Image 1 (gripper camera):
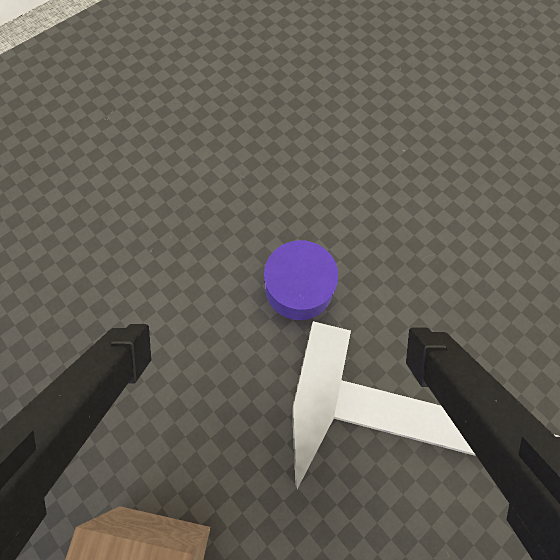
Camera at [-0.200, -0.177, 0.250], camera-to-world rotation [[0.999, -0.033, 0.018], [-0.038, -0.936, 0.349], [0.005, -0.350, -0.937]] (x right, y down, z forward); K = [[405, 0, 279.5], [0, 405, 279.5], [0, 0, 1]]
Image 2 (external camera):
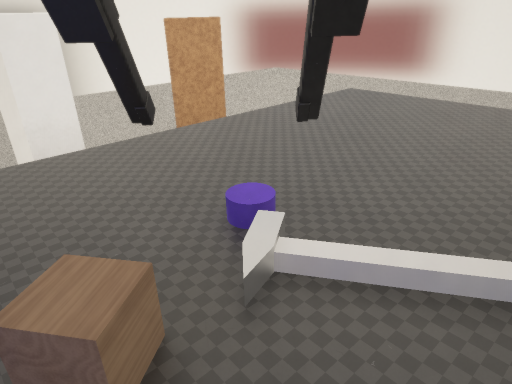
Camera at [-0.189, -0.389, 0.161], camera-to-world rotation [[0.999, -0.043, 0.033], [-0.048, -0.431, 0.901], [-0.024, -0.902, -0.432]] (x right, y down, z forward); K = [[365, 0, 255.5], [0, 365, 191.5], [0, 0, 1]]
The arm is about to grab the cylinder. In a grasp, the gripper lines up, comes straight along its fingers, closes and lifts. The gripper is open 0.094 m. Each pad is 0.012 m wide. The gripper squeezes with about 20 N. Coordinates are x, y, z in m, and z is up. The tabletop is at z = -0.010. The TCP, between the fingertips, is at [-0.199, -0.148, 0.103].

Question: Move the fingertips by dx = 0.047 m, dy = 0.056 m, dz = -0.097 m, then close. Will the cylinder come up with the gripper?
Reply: No.

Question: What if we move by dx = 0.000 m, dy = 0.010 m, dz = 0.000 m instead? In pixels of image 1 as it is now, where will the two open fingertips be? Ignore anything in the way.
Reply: [152, 315] and [403, 318]

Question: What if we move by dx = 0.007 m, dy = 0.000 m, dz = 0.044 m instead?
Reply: [129, 308] and [484, 312]

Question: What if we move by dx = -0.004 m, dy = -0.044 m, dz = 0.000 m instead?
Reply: [129, 475] and [415, 478]
